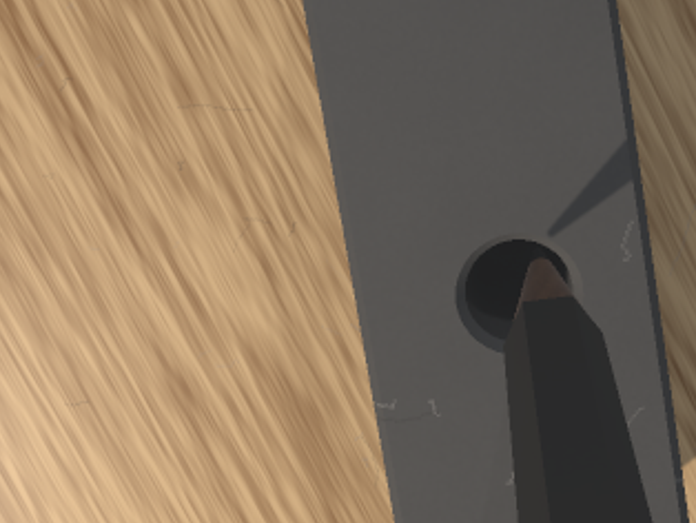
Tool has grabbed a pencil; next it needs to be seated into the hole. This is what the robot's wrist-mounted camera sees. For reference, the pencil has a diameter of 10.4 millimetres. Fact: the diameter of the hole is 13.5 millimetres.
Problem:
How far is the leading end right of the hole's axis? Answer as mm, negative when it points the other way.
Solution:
3.1
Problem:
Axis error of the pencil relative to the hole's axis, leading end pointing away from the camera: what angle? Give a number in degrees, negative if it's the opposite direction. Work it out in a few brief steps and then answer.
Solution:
If it were straight, the pencil would be seen about 20° from end-on
It's seen about 22° from end-on
Its tail end leans 22 - 20 = 2° away from the camera, so its leading end points toward the camera
=> -2
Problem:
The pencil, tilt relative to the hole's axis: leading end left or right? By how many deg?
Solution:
right, 1°
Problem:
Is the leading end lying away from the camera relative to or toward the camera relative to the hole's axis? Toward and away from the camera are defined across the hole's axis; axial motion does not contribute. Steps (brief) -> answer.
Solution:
Leading end at (537, 251), hole at (519, 294)
Gap along the axis ≈ 1.8 mm
Pushed straight in, it lands at (536, 246)
Its miss has a component of 44.9 px toward the camera
Scale that way ≈ 7.71 px/mm
Offset = 44.9 / 7.71 = 5.8 mm
=> toward
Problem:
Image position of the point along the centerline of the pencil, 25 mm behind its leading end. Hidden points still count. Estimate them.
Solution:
(553, 341)
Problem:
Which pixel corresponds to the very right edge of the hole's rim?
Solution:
(573, 285)
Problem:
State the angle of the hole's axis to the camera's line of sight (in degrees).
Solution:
22°
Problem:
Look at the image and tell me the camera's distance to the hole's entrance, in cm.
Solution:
16.3 cm
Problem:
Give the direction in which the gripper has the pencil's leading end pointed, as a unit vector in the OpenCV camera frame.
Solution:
[0.01, -0.17, 0.98]
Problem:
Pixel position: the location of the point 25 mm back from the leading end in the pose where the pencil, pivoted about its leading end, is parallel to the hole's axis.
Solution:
(554, 335)
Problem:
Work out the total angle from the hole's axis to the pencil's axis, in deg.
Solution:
1°
